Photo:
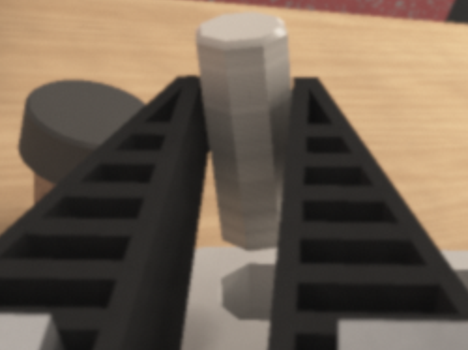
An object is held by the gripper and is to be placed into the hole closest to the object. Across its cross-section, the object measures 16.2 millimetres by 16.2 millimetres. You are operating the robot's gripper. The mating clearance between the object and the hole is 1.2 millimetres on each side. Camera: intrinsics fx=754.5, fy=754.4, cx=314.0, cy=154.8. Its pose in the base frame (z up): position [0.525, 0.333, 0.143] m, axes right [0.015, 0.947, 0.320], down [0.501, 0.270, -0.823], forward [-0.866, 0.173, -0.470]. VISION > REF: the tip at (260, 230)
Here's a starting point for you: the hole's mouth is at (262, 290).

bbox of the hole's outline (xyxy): [216, 263, 306, 320]
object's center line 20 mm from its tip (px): (252, 146)
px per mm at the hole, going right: 4.7
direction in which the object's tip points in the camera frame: [0.05, 0.87, 0.49]
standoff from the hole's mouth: 12.9 mm
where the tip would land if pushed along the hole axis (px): (262, 279)
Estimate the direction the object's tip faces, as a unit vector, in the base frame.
[0.01, 0.36, -0.93]
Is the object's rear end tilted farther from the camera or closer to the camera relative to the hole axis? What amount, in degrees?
0 degrees
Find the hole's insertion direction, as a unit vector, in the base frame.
[0.01, 0.32, -0.95]
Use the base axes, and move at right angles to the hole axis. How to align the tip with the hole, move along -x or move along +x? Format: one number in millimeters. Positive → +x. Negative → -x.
3.8
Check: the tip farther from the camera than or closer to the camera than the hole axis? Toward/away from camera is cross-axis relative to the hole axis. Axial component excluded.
farther
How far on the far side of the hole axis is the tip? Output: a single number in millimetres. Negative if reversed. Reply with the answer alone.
3.8
